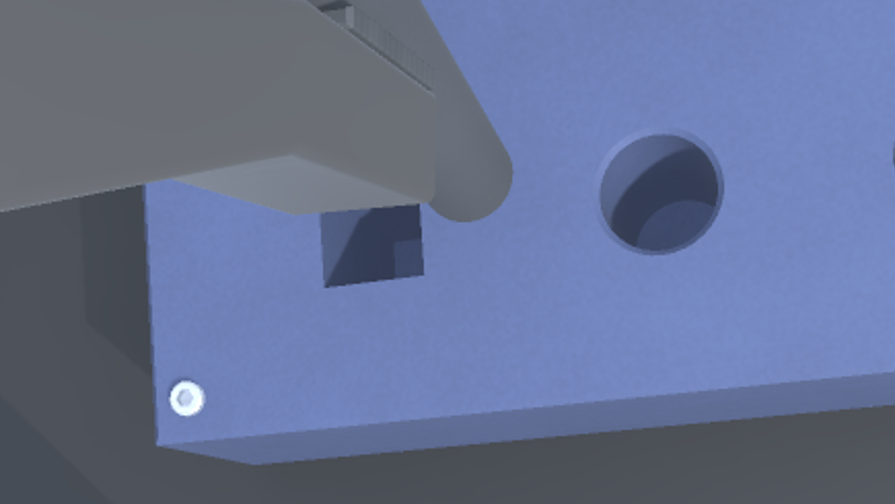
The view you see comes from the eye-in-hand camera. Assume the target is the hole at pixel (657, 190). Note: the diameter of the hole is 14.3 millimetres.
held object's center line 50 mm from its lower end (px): x=353, y=13
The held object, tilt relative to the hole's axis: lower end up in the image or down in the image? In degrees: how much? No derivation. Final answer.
down, 1°
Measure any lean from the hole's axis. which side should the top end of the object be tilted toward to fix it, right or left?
left
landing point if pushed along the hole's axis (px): x=486, y=197
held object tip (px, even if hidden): x=468, y=178
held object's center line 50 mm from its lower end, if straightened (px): x=326, y=27
